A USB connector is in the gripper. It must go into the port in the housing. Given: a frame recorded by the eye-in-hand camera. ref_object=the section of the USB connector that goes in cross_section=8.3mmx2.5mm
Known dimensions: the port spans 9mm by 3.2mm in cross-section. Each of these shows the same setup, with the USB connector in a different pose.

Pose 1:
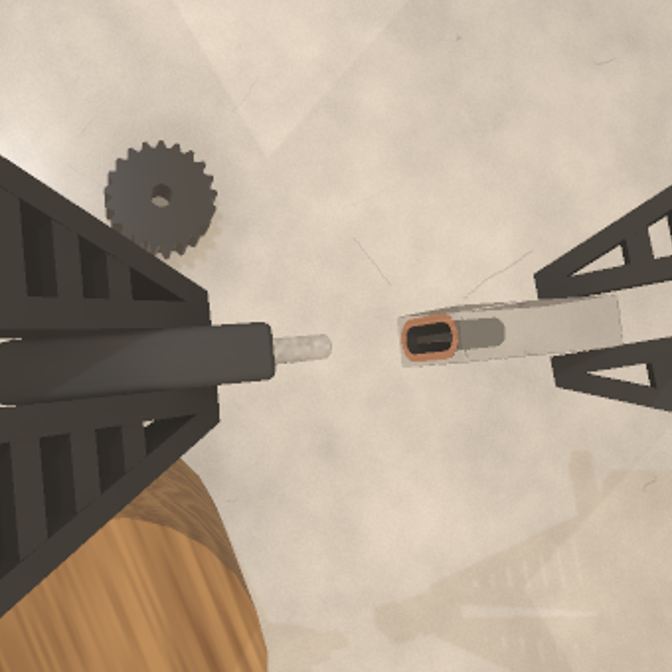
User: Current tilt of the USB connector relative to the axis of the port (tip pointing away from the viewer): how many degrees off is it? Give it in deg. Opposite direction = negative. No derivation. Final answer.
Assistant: 0
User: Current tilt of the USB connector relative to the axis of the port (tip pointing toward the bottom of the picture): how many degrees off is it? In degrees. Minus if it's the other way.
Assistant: 0
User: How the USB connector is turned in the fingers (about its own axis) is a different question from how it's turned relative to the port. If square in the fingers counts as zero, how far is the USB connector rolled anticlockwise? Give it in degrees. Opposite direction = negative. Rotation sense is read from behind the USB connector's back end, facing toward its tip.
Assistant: 0
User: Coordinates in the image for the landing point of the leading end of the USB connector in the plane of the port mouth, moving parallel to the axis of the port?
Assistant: [428, 338]

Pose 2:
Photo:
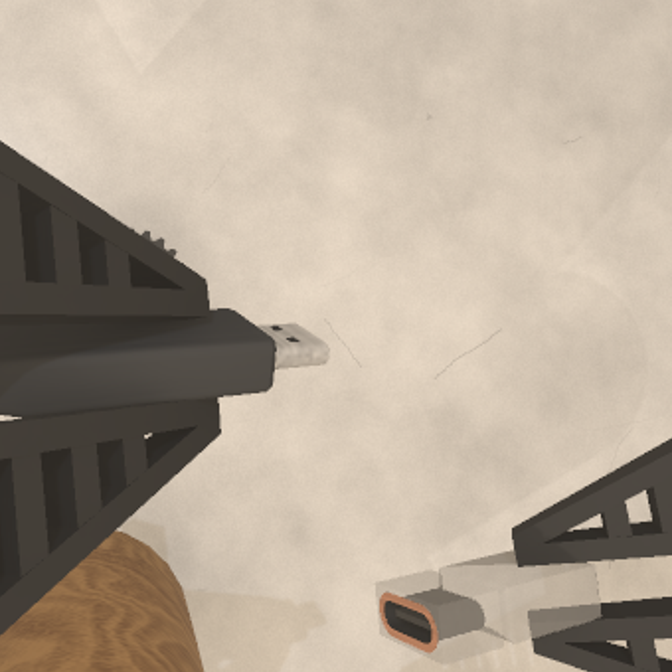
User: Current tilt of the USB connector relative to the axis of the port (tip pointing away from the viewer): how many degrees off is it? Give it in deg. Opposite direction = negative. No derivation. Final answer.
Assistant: 1
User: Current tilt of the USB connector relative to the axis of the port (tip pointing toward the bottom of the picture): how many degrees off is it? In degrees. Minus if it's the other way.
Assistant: 0
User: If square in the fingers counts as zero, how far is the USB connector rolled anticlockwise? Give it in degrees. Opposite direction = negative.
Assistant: -24
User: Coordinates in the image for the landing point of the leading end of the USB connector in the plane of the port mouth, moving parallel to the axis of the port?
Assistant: [382, 337]

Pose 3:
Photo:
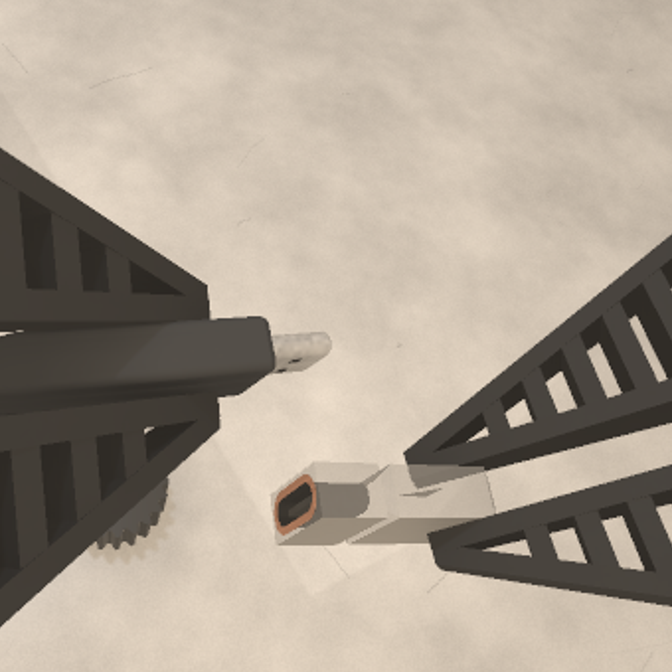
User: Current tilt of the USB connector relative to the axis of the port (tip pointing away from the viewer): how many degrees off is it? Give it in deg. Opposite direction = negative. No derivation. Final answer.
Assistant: -1
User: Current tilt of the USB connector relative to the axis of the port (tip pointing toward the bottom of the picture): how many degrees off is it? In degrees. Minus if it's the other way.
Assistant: -9
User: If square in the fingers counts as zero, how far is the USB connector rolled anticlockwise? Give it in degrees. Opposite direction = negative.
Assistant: 13
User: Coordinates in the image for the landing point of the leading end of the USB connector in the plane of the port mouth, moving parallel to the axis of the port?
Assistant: [327, 352]

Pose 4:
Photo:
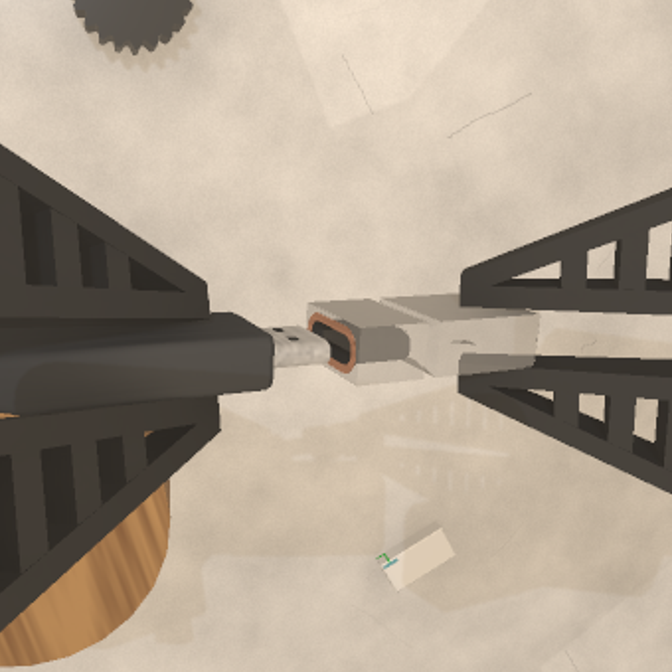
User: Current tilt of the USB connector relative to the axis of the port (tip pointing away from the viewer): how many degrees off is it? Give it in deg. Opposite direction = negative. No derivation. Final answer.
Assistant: 0
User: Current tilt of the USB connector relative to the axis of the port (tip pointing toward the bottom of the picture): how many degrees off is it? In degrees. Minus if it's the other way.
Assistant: 0
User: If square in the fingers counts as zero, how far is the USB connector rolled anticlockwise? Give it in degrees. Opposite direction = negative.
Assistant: -19
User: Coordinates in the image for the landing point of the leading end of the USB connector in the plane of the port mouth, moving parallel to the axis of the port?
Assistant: [330, 342]

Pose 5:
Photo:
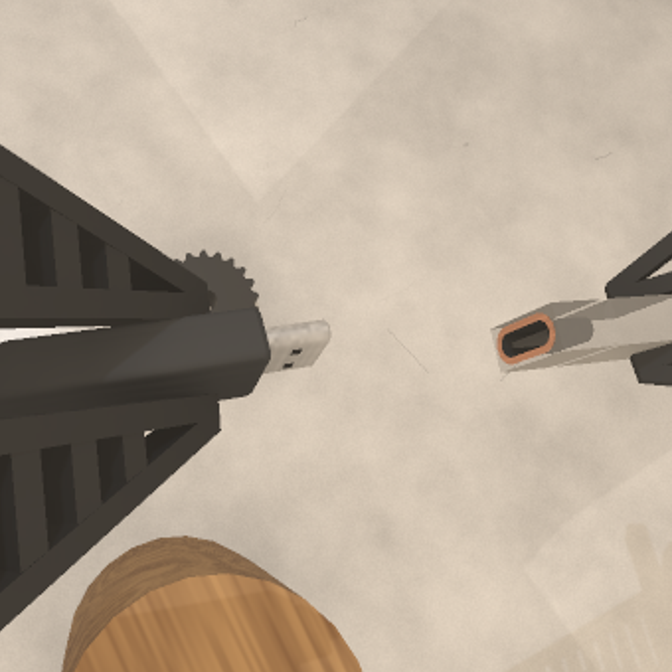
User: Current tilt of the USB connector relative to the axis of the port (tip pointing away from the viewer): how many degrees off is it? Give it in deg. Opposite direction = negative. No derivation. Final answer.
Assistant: -7
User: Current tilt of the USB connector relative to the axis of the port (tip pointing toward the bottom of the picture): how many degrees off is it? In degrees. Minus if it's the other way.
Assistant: -4
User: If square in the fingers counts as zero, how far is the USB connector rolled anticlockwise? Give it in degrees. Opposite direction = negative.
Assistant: 20
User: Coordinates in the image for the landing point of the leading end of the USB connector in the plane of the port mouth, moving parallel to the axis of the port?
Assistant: [560, 323]

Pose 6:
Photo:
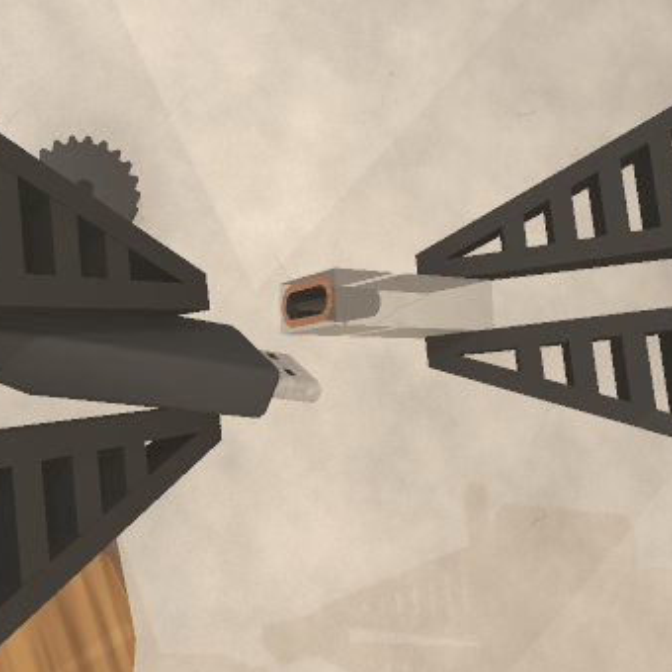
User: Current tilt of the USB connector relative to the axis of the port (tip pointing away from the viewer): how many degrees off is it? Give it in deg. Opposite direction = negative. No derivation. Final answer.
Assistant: 7
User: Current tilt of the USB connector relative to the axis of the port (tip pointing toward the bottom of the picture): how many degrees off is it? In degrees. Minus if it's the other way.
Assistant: 7
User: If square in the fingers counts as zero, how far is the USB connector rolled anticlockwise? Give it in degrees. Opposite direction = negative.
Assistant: -32
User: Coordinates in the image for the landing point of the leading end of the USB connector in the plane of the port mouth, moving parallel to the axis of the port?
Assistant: [318, 378]

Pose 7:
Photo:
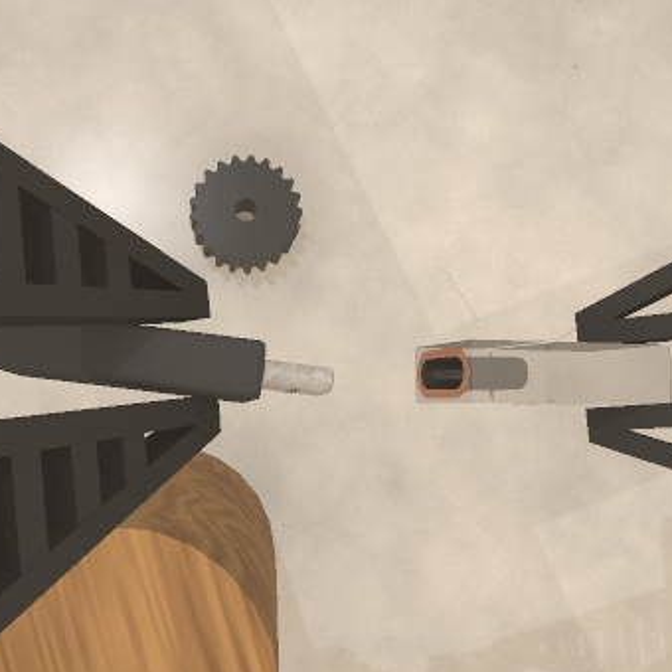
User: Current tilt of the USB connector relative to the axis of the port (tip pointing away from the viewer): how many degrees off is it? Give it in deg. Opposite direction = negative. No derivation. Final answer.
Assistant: -8
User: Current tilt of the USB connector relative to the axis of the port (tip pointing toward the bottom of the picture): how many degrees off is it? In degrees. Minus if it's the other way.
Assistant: 6
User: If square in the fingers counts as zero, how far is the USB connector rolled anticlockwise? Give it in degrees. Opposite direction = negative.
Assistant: 3
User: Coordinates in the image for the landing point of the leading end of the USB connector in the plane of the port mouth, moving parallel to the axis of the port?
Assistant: [431, 383]

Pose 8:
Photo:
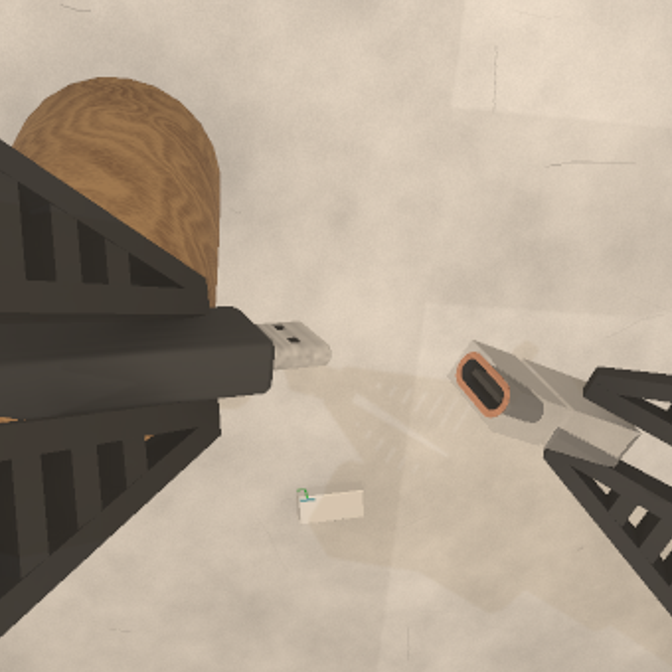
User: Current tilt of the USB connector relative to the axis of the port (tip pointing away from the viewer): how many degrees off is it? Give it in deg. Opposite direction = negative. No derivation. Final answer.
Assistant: -2
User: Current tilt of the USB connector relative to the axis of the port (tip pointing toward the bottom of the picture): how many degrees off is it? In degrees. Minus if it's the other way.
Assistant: -20
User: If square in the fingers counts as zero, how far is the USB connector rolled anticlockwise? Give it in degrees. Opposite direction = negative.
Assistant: -26
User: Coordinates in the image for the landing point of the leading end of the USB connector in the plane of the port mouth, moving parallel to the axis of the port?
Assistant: [496, 402]
